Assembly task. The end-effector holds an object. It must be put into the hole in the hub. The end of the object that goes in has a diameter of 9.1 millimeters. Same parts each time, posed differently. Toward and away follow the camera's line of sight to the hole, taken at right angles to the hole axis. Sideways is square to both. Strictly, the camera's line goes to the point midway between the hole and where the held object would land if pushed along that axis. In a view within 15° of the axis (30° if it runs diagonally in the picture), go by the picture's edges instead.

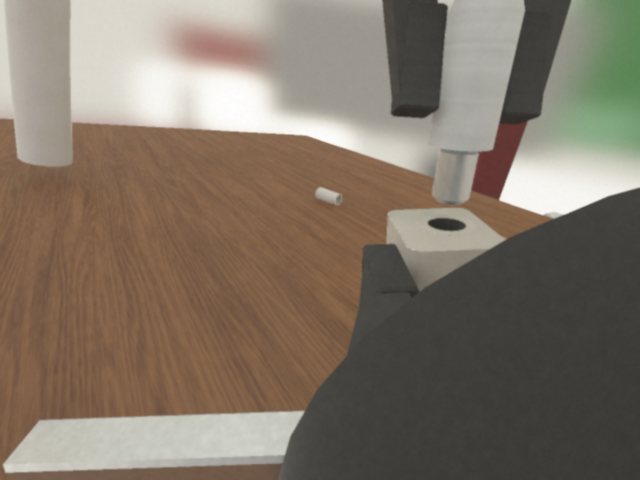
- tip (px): [449, 201]

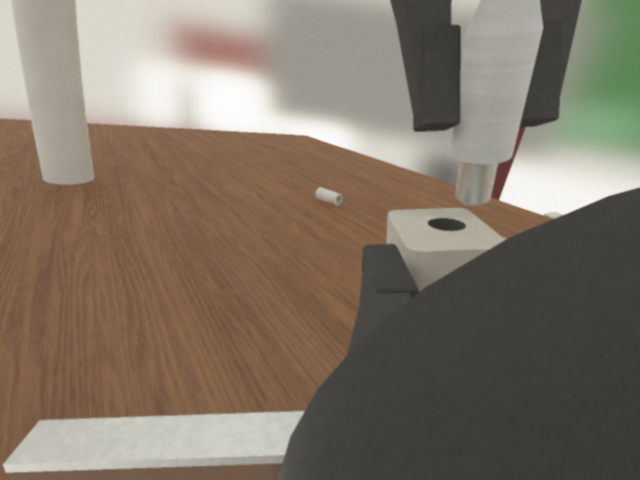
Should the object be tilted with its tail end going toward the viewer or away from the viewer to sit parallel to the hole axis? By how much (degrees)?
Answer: 12° away
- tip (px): [471, 200]

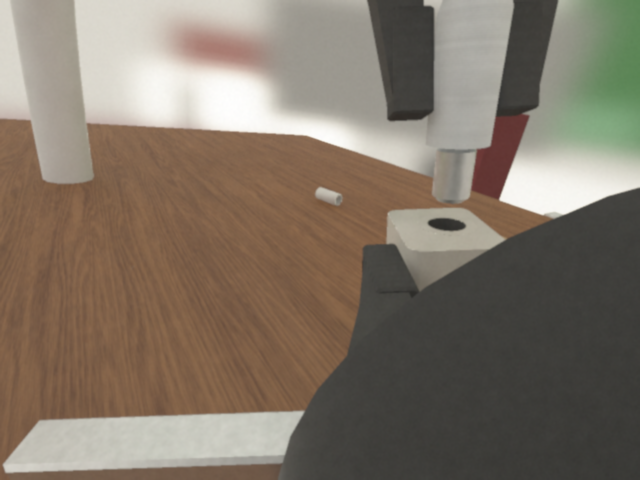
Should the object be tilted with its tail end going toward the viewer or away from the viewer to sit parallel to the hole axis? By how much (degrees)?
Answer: 0°
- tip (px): [449, 199]

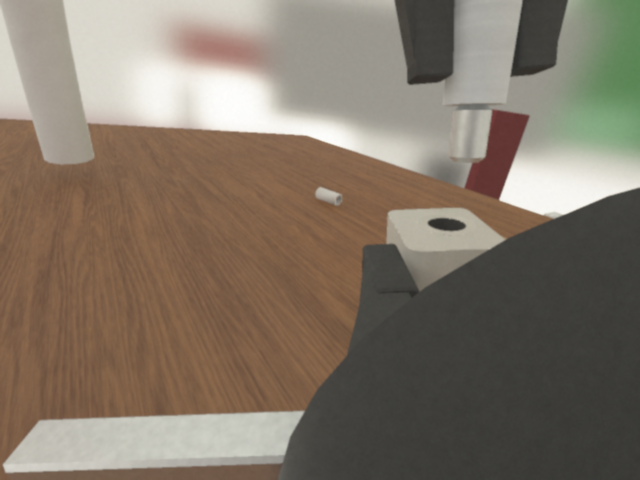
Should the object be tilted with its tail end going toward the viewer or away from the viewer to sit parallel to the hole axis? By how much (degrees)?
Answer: 6° toward
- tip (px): [465, 161]

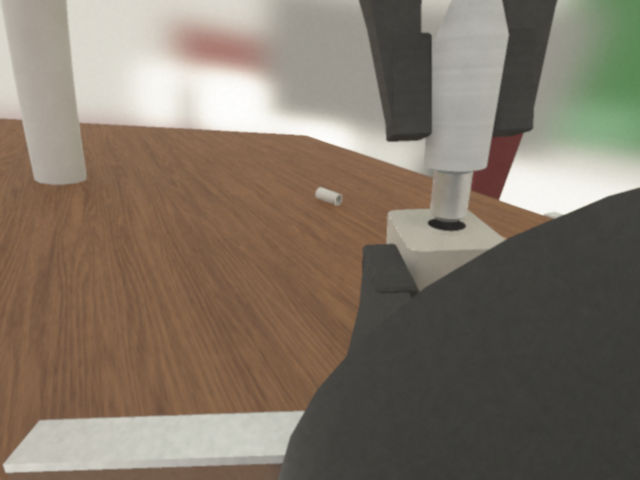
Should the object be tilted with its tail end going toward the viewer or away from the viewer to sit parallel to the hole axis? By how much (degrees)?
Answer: 0°
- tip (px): [447, 217]

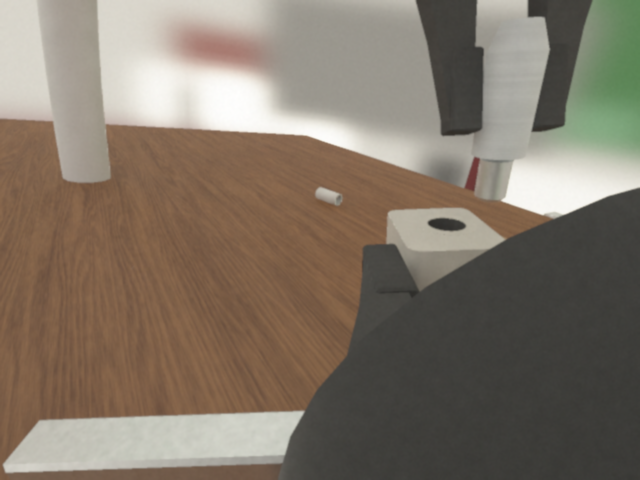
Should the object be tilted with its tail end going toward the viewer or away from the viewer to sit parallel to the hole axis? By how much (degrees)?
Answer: 1° away
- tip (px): [489, 199]

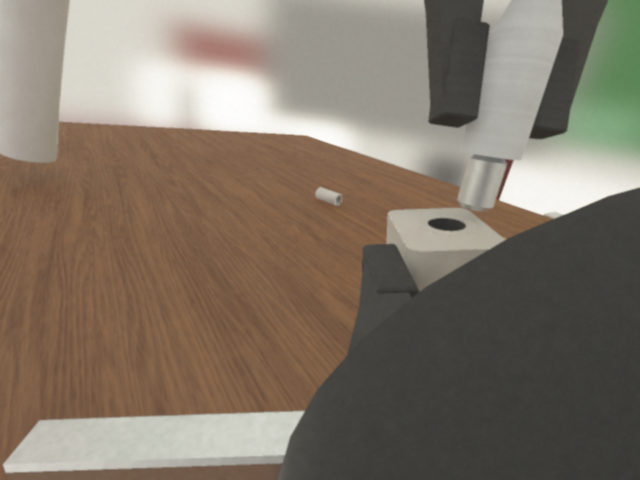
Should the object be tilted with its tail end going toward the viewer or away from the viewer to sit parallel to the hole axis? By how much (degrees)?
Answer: 8° toward
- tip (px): [473, 208]

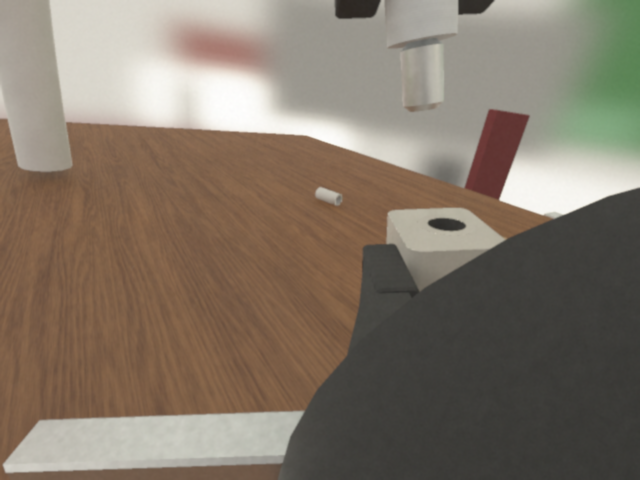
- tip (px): [423, 109]
